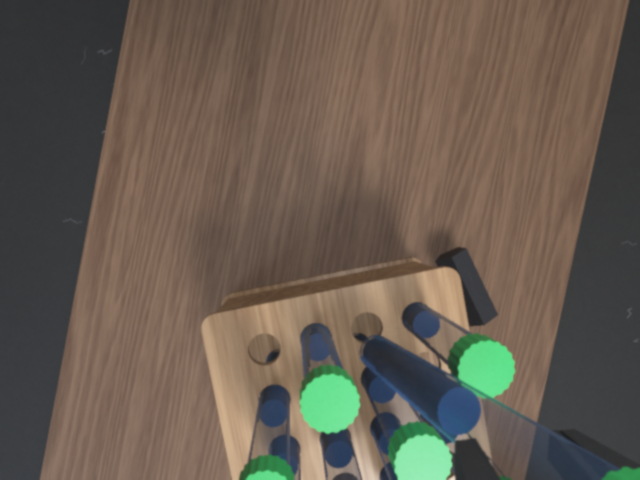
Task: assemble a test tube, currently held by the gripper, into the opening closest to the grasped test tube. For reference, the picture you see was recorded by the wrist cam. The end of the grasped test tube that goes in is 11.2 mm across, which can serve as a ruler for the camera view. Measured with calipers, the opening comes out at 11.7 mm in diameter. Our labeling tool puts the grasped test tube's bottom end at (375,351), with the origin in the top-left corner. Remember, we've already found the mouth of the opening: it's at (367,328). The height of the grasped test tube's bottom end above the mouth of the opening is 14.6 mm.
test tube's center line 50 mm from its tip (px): (449,403)
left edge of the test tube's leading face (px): (360,352)
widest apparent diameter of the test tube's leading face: 31 px
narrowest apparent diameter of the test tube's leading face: 29 px
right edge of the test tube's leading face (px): (389,350)
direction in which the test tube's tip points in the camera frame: [-0.19, 0.04, 0.98]
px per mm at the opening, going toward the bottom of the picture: 2.7
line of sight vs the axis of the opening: 18 deg
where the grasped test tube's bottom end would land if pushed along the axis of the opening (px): (367,339)
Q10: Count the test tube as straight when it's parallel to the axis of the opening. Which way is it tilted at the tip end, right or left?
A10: left
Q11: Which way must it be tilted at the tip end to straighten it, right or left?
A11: right
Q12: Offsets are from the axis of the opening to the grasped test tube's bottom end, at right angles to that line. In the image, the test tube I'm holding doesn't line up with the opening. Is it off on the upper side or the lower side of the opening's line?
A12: lower
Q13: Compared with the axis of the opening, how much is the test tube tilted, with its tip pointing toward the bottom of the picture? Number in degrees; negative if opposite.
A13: 5
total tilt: 8 deg
